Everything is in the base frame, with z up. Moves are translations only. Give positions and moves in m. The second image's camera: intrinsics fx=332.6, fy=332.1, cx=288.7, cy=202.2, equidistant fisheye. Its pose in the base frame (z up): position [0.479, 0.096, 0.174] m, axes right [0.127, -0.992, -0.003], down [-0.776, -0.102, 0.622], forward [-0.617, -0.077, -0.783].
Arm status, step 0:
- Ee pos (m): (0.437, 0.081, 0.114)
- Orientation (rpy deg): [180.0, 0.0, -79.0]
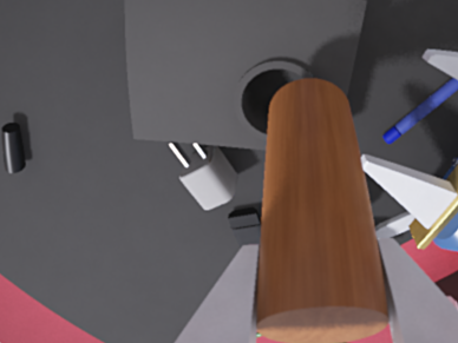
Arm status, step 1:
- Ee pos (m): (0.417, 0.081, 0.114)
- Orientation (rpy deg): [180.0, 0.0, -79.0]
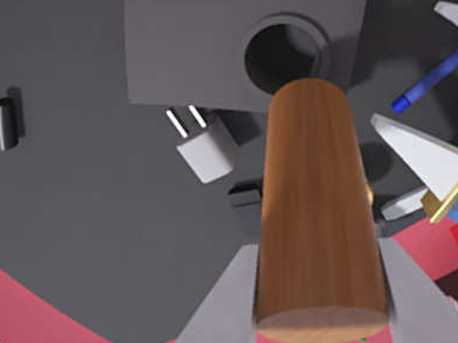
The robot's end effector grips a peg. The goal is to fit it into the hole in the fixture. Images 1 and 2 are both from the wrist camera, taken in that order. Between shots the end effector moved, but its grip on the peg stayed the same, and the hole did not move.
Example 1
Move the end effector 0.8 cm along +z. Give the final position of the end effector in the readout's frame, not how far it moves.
(0.417, 0.081, 0.122)
